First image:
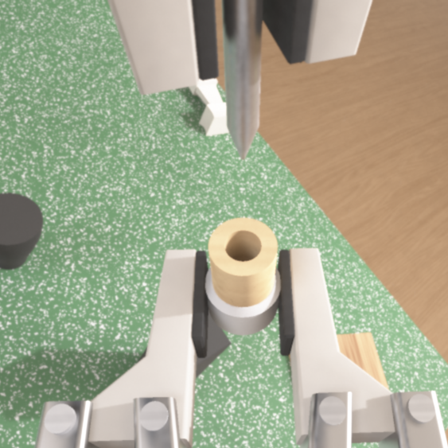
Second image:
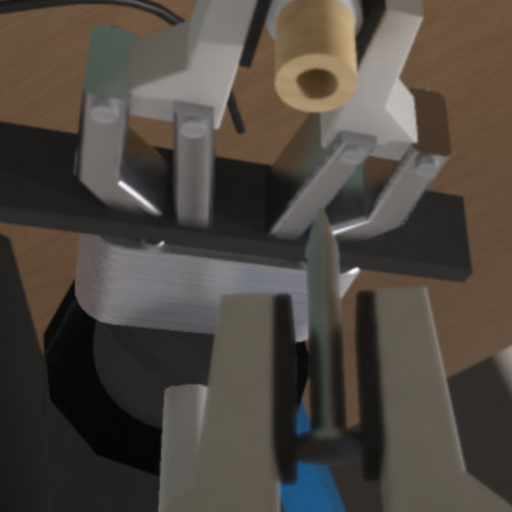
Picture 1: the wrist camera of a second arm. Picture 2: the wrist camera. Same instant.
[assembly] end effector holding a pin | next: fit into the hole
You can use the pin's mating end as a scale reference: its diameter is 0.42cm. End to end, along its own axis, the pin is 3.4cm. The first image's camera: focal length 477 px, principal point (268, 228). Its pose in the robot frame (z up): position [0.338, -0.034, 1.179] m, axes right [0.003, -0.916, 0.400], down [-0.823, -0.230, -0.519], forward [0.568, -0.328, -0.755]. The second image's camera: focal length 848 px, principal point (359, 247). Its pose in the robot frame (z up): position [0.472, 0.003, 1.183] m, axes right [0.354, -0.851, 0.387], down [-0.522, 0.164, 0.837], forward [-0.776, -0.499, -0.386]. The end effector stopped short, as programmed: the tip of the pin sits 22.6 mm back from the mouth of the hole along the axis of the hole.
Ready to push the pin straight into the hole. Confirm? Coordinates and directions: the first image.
Yes. It's lined up and straight, so push it straight in.
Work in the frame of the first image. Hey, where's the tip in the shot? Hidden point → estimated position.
(242, 158)
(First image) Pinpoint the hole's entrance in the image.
(243, 245)
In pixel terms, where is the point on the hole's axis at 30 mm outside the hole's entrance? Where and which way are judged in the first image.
(242, 117)
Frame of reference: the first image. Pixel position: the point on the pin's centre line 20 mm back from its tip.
(242, 26)
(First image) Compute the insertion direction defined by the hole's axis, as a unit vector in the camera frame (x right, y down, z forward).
[-0.04, 0.57, 0.82]
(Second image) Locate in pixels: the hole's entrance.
(316, 84)
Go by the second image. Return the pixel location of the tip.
(320, 208)
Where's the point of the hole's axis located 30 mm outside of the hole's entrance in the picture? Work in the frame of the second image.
(322, 254)
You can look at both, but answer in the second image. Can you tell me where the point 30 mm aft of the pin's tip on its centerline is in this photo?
(328, 420)
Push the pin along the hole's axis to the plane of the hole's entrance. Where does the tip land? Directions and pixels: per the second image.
(316, 84)
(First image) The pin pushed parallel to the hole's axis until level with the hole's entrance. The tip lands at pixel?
(243, 245)
